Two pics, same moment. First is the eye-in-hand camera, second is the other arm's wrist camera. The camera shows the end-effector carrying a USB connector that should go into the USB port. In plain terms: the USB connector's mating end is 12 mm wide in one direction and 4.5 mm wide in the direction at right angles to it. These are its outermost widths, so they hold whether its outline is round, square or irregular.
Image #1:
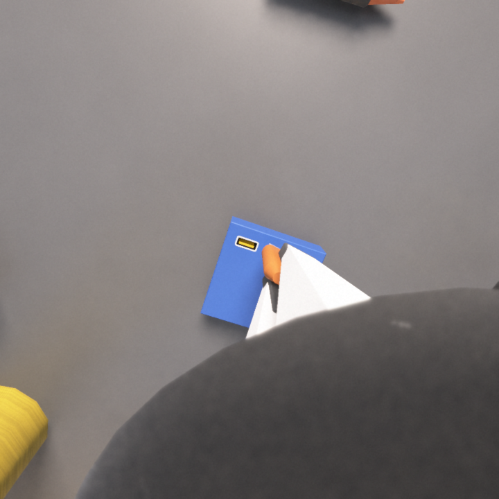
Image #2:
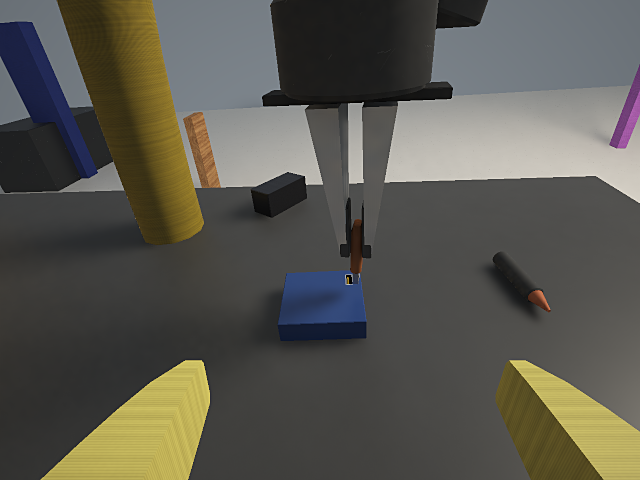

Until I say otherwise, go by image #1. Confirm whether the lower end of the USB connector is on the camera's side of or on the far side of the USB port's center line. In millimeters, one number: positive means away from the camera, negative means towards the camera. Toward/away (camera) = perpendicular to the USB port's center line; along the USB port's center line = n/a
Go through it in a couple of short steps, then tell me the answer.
Image #1: tip at [276, 251], USB port at [246, 243]
Image #2: tip at [356, 279], USB port at [349, 279]
Let g be the gap along the axis, d the offset away from image #1's camera, and s the offset to the right in image #1
s ≈ 16.9 mm
In image #1 it looks 3.8 mm out along the axis: 0.27 g + 0.95 d - 0.16 s = 3.8
In image #2 it looks -0.2 mm out along the axis: 0.78 g - 0.3 d - 0.54 s = -0.2
Solving: g = 12.7 mm, d = 3.2 mm
Final answer: 3.2

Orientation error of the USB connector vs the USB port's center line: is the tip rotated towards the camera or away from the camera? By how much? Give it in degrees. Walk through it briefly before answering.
If it were straight, the USB connector would be seen about 18° from end-on
It's seen about 15° from end-on
Its tail end leans 18 - 15 = 3° towards the camera, so its tip points away from the camera
Final answer: 3° away

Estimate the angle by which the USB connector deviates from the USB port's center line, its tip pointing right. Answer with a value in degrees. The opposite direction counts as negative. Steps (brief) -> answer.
Tip at [276, 251]
20 mm back along its center line: [279, 261]
If it were straight, that would be at [279, 262]
The difference has a component of 0.2 px left
At about 1.96 px/mm, that's 0.2 / 1.96 = 0.1 mm
Its tail end leans asin(0.1 / 20) = 0° that way
Final answer: 0

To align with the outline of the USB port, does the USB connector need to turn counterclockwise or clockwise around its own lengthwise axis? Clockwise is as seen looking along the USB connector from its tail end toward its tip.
counterclockwise
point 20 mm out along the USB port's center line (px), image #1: [246, 253]
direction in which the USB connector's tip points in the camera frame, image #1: [0.01, -0.25, 0.97]
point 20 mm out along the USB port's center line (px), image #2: [348, 260]
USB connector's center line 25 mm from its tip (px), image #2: [356, 252]
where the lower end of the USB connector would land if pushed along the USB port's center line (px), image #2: [356, 292]
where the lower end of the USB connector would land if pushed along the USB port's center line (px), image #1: [274, 245]

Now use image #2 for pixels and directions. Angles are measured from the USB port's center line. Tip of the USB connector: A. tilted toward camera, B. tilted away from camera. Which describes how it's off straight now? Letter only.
A

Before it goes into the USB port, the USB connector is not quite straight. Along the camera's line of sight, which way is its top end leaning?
Away from the camera
